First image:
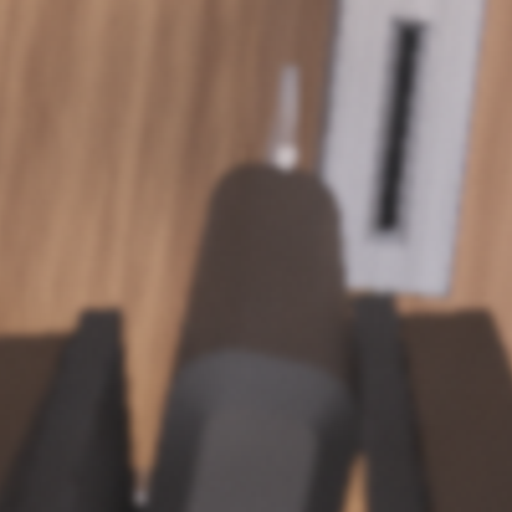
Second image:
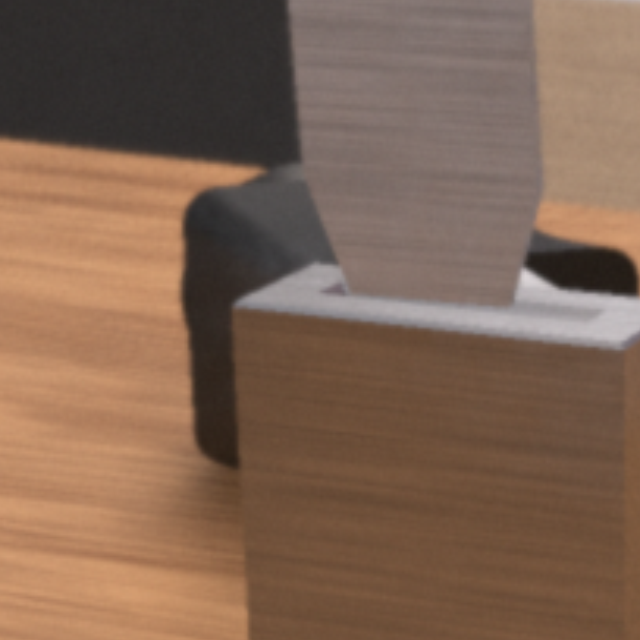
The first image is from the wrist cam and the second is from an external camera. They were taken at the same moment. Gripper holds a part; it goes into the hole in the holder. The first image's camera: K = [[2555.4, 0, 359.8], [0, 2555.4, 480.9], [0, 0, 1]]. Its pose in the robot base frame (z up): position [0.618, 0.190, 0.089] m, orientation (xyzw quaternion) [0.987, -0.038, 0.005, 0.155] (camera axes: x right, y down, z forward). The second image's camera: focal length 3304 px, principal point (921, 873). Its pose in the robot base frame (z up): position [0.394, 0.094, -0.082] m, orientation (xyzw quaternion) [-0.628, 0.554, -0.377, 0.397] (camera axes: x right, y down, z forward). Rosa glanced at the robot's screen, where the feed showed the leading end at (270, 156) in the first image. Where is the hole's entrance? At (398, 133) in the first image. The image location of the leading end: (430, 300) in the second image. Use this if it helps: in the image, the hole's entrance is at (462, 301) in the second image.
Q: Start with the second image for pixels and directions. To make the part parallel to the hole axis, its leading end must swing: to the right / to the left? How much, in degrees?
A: Left, 3 degrees
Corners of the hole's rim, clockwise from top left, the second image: (335, 291), (347, 285), (590, 311), (580, 318)
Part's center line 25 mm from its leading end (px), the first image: (267, 198)
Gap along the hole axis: 3.0 mm

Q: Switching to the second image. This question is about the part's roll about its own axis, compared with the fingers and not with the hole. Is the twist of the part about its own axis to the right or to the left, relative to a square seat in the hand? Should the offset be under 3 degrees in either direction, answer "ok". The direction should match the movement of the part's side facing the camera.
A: Left
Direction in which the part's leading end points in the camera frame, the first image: [-0.02, -0.26, 0.97]
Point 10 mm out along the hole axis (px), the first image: (402, 153)

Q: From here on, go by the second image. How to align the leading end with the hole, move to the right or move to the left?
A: Right

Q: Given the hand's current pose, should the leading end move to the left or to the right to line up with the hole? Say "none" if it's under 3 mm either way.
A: none
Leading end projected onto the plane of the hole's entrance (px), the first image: (271, 149)

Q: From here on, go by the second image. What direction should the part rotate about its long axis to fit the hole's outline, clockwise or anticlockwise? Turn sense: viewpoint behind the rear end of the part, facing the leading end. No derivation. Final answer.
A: Anticlockwise
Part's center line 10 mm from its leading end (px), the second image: (420, 152)
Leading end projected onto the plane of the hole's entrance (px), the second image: (432, 342)

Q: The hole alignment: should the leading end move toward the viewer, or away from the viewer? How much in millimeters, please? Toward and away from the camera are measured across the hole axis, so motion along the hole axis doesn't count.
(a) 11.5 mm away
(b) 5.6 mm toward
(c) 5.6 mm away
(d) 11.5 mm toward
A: a

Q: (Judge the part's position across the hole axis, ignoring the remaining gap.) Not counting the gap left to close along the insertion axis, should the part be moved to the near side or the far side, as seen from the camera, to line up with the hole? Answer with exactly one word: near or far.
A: far

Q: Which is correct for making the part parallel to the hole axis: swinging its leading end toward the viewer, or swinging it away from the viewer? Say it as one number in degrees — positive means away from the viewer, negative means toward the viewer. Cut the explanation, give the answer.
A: +1
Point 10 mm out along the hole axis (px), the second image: (458, 161)

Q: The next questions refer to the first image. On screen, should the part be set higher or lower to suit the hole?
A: higher

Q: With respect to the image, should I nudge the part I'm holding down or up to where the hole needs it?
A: up
